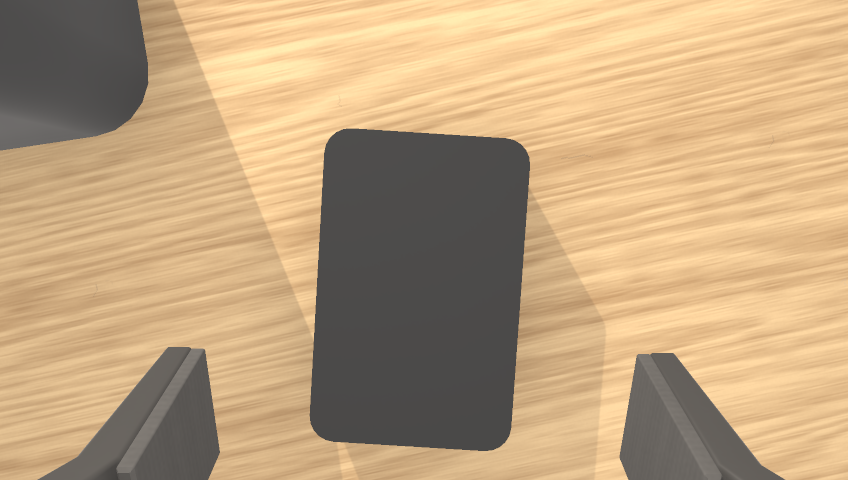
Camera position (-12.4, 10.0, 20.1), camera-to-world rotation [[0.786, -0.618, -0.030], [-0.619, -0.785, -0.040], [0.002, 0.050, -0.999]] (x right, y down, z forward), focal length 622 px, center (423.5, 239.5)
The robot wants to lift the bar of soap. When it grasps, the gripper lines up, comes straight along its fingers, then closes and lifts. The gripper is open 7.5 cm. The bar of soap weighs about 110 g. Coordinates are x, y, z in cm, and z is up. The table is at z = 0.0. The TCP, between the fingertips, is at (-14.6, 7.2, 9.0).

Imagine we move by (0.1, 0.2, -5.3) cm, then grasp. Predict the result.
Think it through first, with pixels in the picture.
Open fingertips: (277, 333) and (559, 336)
Their height above the table: 3.7 cm
Way in: clear.
Between the pads: nothing. They close 0.7 cm short of it.
Answer: The fingers miss it, and close on air.
